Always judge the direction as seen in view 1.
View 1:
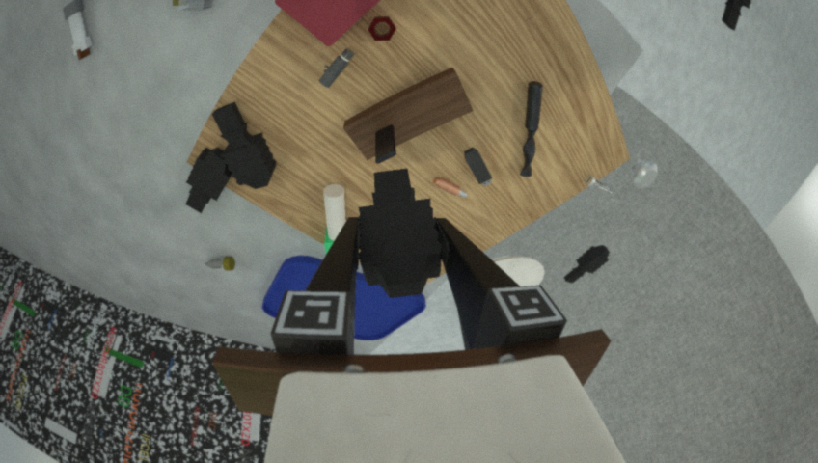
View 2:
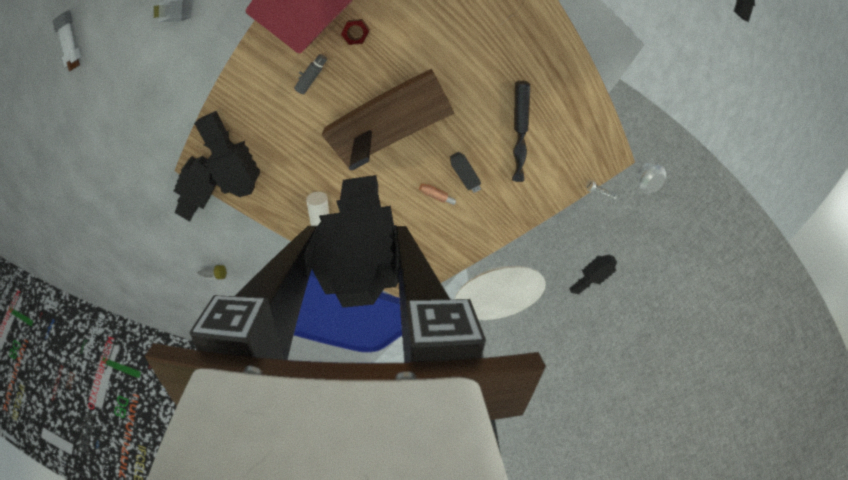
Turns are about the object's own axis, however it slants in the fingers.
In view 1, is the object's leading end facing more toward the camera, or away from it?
away
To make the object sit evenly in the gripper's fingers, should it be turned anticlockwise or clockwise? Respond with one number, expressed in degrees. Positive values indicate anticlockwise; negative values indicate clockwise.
-9.1
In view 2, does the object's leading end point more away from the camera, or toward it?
away
